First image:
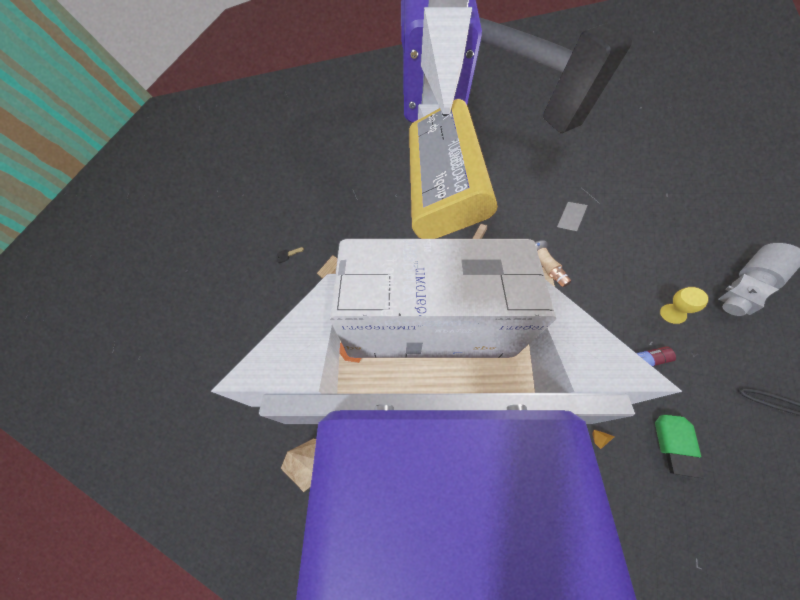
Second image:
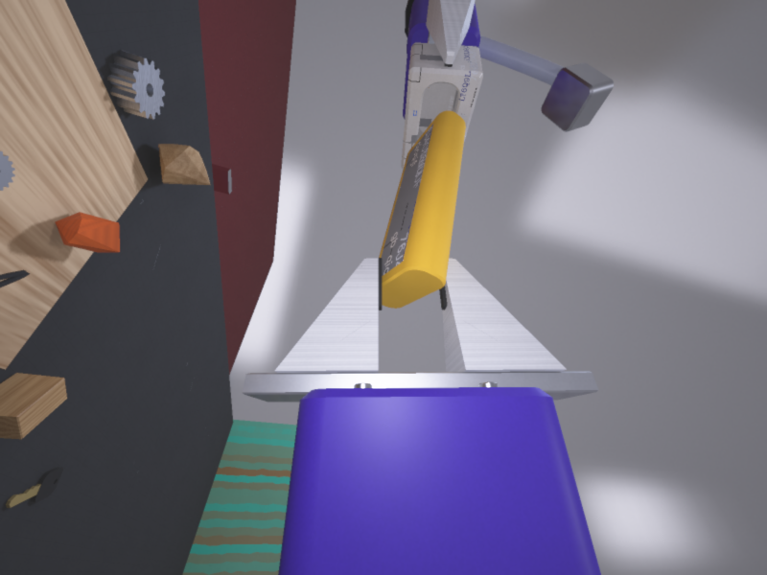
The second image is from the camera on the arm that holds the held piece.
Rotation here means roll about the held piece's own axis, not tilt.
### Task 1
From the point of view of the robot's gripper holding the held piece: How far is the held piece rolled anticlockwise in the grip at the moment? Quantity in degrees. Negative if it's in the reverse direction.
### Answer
-29
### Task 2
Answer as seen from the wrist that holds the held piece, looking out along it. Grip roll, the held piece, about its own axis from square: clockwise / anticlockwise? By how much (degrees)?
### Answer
Clockwise, 29 degrees
